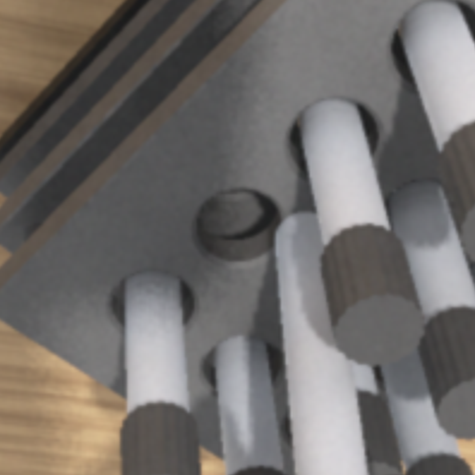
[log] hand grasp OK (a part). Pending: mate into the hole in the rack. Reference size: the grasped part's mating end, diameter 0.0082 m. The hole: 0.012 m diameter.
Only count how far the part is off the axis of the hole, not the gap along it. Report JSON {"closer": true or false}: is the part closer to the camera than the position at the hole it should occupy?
{"closer": false}
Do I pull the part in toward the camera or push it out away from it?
Pull it in toward the camera, 2.3 mm.
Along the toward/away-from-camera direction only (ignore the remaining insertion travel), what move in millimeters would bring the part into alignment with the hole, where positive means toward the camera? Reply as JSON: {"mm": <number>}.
{"mm": 2.3}
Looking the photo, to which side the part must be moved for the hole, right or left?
Left
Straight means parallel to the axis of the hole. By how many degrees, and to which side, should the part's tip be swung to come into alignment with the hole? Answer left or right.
2 degrees, left
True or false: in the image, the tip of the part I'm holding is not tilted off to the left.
True
